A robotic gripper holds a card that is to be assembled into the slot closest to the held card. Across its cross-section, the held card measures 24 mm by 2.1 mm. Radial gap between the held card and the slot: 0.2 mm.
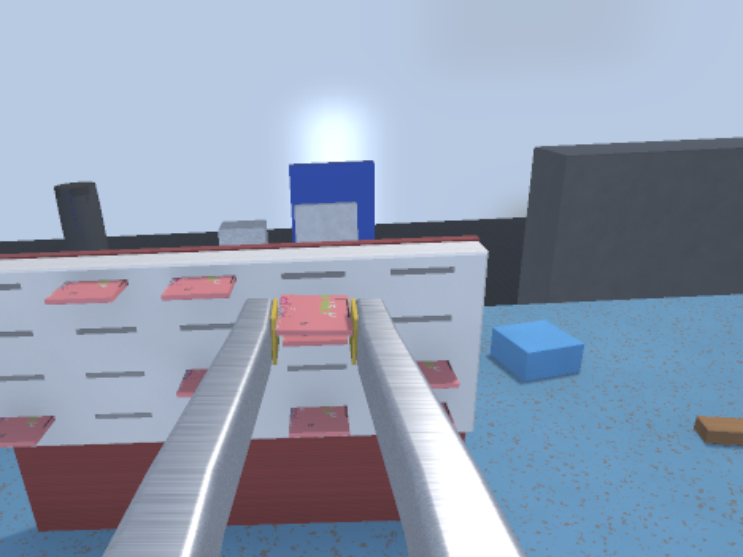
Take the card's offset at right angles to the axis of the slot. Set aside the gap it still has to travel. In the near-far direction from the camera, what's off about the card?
It's too far from the camera.

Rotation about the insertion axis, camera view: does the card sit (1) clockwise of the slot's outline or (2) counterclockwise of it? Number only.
1

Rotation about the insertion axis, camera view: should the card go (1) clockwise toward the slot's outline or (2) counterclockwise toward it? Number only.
2
